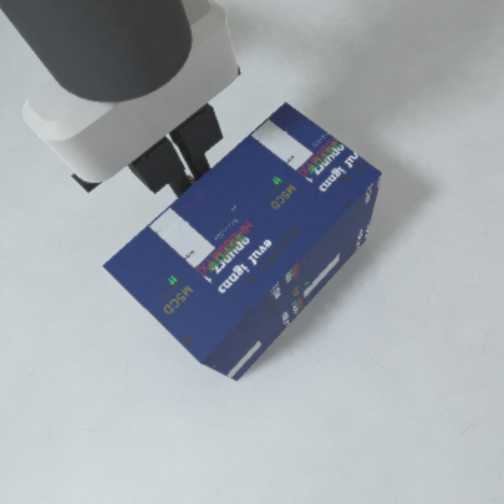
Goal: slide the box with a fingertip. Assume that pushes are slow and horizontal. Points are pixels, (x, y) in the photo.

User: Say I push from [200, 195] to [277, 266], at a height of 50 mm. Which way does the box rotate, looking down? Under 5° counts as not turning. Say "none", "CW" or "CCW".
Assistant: none
